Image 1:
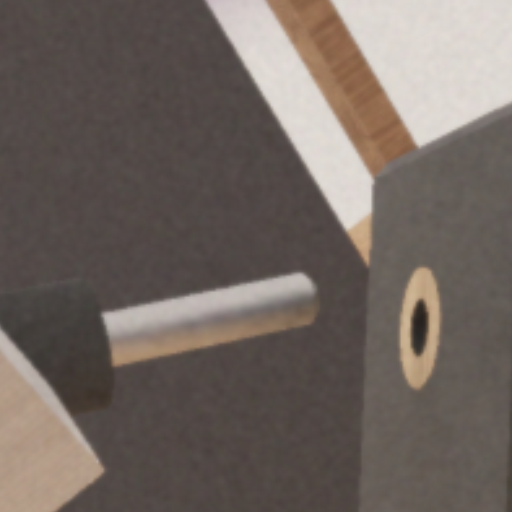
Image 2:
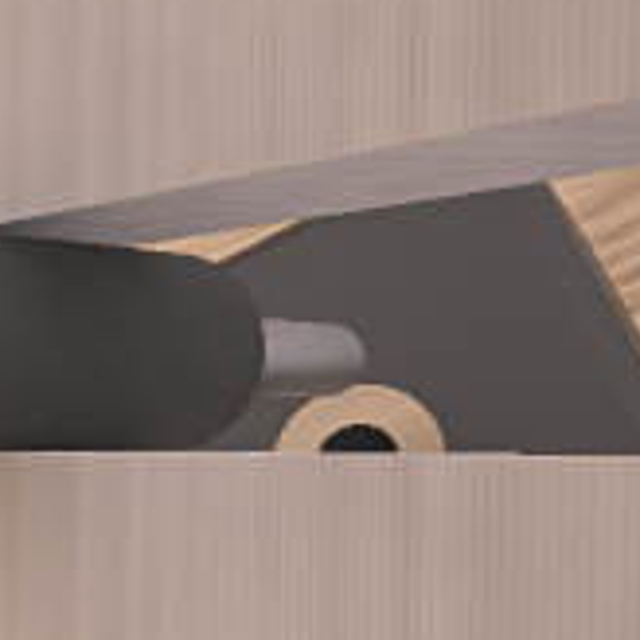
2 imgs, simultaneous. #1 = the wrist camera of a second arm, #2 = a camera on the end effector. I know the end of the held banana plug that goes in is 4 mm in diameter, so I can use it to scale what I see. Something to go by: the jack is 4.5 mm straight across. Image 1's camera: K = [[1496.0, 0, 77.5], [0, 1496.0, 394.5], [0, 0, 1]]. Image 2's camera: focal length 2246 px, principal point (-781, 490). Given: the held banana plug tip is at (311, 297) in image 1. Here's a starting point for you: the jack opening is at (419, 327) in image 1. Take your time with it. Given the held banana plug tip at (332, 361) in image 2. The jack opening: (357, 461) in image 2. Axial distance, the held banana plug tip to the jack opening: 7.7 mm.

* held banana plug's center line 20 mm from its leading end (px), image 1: (65, 348)
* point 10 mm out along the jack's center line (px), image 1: (289, 322)
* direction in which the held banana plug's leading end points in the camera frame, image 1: [0.95, -0.21, 0.25]
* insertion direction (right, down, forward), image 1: [1.00, 0.04, 0.09]
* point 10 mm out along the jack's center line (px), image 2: (303, 413)
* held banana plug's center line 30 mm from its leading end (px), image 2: (38, 345)
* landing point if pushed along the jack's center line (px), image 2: (371, 399)
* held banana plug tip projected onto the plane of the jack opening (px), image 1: (408, 301)

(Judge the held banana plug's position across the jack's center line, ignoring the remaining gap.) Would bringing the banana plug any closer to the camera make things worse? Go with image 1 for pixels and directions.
No

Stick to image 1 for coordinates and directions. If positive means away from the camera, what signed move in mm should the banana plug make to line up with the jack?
-3.2 mm

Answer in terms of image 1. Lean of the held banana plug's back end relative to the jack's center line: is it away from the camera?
no

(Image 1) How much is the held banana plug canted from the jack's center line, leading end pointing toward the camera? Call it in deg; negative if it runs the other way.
-11

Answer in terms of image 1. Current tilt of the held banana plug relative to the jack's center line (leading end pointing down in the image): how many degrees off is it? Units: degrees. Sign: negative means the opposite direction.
-13
